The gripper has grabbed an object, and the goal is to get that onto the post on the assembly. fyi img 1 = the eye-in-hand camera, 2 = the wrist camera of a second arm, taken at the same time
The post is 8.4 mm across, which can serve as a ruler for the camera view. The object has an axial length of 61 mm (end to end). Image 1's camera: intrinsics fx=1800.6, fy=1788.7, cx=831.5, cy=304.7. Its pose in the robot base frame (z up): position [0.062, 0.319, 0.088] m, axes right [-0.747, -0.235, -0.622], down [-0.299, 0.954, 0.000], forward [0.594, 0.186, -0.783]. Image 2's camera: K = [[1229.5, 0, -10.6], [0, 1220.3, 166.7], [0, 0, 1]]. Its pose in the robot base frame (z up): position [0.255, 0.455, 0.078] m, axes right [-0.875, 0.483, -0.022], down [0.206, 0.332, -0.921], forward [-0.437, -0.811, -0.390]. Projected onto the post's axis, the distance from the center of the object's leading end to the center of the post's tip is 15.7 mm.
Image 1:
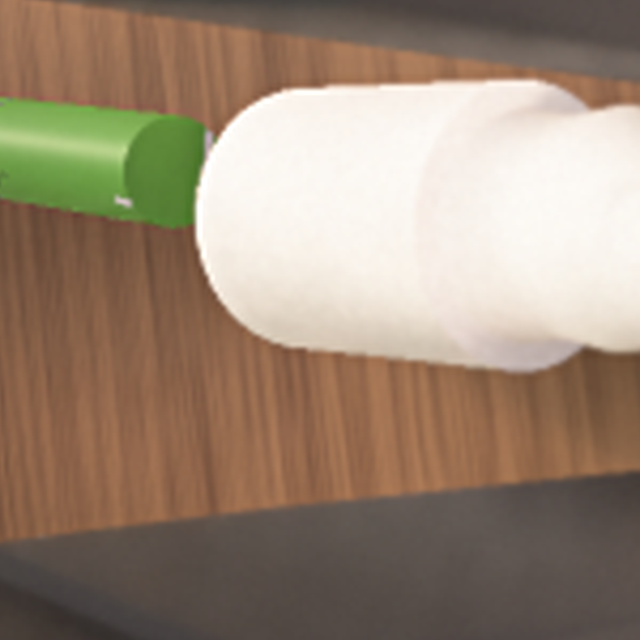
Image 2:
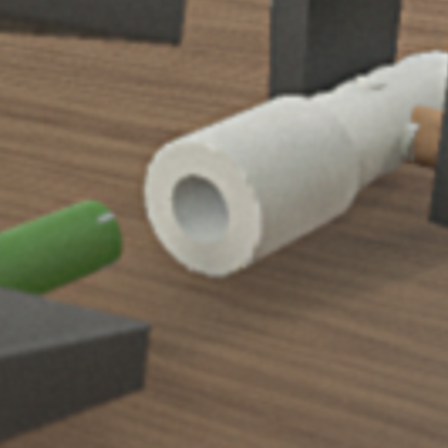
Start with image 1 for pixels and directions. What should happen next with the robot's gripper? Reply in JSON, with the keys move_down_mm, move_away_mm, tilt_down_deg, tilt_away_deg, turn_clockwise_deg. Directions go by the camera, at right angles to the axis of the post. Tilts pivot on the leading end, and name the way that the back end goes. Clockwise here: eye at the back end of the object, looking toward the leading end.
{"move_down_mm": -2.0, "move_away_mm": -1.1, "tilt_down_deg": 4, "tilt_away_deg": 0, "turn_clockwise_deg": 0}
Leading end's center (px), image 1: x=309, y=219
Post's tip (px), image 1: x=175, y=172
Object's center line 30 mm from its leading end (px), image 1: x=617, y=229
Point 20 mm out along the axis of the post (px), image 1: x=339, y=194
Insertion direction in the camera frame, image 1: [-0.78, -0.12, 0.62]
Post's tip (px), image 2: x=97, y=233
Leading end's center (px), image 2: x=199, y=208
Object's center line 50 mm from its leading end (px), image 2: x=404, y=111
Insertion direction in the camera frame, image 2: [-0.77, 0.26, -0.58]
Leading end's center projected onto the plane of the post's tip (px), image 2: x=109, y=245
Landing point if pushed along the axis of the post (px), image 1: x=184, y=199
